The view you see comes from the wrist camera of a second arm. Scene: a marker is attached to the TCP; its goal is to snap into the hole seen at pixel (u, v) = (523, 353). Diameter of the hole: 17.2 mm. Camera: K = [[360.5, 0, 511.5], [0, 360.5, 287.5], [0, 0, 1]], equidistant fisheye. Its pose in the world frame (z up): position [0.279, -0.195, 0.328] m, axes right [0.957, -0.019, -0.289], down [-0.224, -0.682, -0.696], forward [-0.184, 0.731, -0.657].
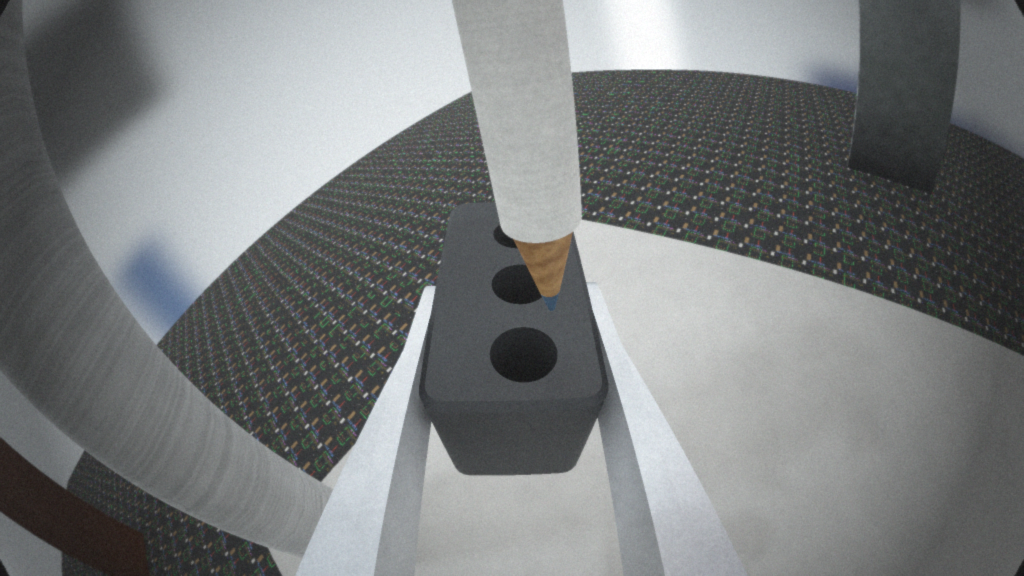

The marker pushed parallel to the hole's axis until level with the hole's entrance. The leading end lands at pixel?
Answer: (549, 330)
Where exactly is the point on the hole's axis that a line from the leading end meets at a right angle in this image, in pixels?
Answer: (524, 332)
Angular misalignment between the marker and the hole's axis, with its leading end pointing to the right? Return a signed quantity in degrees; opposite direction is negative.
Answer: 8
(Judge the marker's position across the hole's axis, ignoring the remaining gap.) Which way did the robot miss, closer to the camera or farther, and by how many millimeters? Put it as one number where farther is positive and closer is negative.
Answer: +8.0 mm
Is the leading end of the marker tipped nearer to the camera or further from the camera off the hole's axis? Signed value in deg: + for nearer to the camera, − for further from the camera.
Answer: -1
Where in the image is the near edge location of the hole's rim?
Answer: (521, 382)
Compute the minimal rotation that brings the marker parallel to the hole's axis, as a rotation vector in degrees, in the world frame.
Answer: [0, 8, 0]
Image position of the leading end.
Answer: (551, 308)
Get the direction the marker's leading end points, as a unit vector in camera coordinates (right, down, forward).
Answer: [0.15, 0.70, 0.70]
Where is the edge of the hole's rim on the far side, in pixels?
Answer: (526, 327)
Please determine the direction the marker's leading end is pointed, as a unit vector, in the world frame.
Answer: [-0.14, 0.03, -0.99]
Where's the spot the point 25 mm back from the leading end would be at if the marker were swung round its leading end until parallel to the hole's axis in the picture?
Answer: (558, 224)
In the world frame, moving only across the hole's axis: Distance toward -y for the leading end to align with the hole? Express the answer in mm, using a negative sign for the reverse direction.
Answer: 7.2
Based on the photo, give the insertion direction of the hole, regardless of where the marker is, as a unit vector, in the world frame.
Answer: [-0.27, 0.03, -0.96]
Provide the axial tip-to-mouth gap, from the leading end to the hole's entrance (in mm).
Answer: 8.6 mm
